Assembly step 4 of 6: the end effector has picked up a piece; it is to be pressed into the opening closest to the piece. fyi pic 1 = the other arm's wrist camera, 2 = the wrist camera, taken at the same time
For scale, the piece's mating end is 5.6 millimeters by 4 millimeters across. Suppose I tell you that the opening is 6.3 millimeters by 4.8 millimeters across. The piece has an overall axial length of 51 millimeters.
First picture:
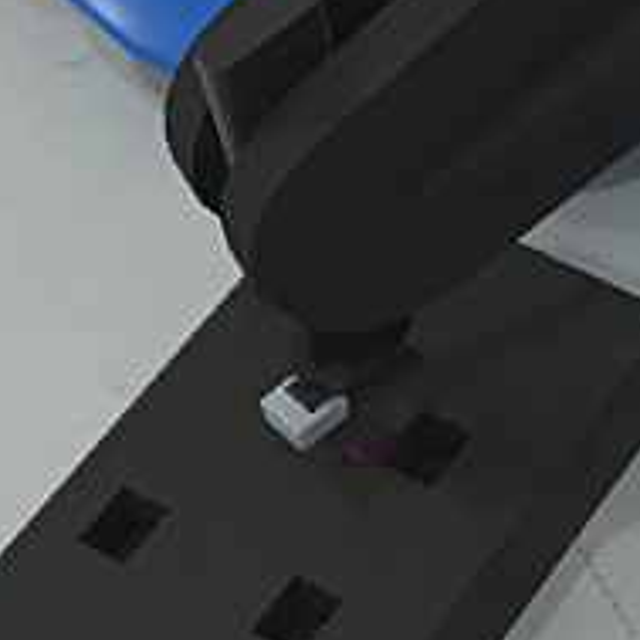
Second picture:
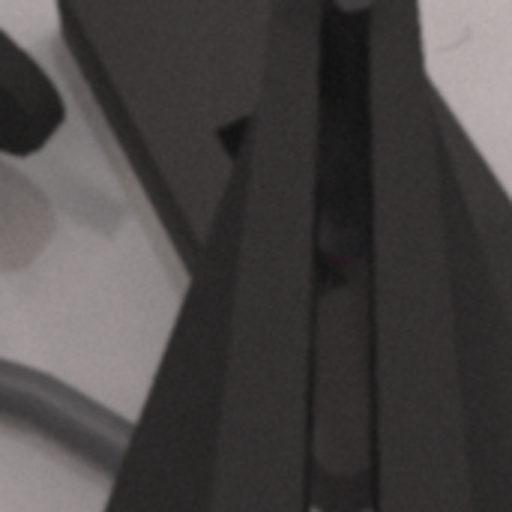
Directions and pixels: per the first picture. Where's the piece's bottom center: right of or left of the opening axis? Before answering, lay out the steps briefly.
Bottom at [376, 436], opening at [428, 448]
Gap along the axis ≈ 0.6 mm
Pushed straight in, it lands at [376, 440]
Its miss has a component of 49.1 px left
Scale that way ≈ 11.74 px/mm
Offset = 49.1 / 11.74 = 4.2 mm
Answer: Left

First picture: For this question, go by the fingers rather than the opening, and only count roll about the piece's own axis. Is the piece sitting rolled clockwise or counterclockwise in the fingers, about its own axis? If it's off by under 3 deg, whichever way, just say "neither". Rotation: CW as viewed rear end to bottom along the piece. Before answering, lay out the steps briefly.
Across its bottom, its midline runs from [351, 456] to [400, 416]
Square in the fingers, that would run from [347, 450] to [404, 421]
So it's rolled about 15° counterclockwise
Answer: Counterclockwise

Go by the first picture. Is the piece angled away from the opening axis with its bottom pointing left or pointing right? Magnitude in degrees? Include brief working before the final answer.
Bottom at [376, 436]
50 mm back along its center line: [259, 29]
If it were straight, that would be at [295, 1]
The difference has a component of 40.1 px left
At about 15.03 px/mm, that's 40.1 / 15.03 = 2.7 mm
Its rear end leans asin(2.7 / 50) = 3° that way, so its bottom points right
Answer: Right, 3 deg

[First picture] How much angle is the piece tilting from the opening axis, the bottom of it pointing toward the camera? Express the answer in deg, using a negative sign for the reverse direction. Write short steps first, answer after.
If it were straight, the piece would be seen about 36° from end-on
It's seen about 34° from end-on
Its rear end leans 36 - 34 = 2° toward the camera, so its bottom points away from the camera
Answer: -2

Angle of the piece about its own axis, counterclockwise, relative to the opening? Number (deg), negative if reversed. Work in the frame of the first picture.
-15

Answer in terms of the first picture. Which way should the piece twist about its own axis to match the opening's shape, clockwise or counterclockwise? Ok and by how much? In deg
Counterclockwise, 15 deg

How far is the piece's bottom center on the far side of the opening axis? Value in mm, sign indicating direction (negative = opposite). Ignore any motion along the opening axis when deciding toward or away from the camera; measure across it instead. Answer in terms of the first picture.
1.7

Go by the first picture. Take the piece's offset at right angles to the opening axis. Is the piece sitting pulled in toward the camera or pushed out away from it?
Pushed out away from the camera, 1.7 mm.

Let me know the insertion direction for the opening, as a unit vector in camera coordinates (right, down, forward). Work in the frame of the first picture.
[0.00, 0.53, 0.85]

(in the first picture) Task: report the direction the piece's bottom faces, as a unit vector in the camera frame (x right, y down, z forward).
[0.05, 0.48, 0.87]

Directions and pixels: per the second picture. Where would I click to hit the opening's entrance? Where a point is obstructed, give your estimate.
[316, 269]

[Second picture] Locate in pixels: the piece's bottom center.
[343, 241]

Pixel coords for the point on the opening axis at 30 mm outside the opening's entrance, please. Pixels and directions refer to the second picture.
[320, 141]

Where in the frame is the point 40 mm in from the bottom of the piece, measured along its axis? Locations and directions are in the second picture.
[344, 38]

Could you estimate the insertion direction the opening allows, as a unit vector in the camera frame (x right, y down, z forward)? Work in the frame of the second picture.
[-0.04, 0.62, 0.78]

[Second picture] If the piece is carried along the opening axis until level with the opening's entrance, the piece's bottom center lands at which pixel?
[342, 243]

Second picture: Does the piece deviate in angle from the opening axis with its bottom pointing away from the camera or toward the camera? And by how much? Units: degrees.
Toward, 4 deg

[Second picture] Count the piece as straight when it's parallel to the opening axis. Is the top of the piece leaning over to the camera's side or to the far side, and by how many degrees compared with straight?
To the far side, 4 degrees.

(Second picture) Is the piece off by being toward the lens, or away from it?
Away from the lens, 3.5 mm.
